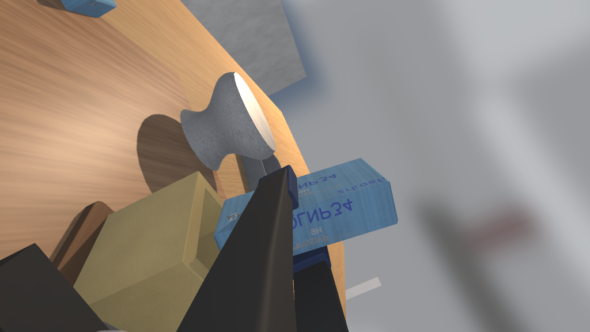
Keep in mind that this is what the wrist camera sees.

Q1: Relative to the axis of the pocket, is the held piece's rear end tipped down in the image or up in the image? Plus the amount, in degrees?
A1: 7.6° down
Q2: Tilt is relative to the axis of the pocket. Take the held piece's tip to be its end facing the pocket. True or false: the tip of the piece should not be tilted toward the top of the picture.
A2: True
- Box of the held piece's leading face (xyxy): [213, 202, 235, 272]
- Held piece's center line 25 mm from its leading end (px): [278, 218]
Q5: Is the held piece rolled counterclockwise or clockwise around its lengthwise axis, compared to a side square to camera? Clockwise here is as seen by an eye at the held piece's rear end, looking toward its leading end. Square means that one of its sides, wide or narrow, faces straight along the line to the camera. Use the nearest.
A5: Counterclockwise
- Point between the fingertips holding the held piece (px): [291, 204]
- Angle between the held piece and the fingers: 94.3°
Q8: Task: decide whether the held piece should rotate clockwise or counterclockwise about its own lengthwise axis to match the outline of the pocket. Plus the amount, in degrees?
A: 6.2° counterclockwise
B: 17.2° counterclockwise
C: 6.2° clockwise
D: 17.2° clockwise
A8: B
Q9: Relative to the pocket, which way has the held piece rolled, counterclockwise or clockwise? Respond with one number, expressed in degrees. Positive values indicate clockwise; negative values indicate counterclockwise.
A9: 17.2
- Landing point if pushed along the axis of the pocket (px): [220, 236]
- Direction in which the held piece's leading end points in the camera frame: [-0.96, 0.30, 0.00]
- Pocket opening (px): [218, 236]
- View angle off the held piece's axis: 75.5°
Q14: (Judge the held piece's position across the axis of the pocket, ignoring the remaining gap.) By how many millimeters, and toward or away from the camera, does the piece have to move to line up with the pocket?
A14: 2 mm toward the camera.
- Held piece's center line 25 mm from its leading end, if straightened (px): [274, 211]
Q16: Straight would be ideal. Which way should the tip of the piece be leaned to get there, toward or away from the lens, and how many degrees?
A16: Away from the lens, 7.8°
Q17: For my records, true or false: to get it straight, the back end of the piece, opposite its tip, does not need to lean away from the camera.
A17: True
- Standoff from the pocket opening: 3 mm
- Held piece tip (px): [225, 234]
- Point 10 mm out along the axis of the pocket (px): [237, 227]
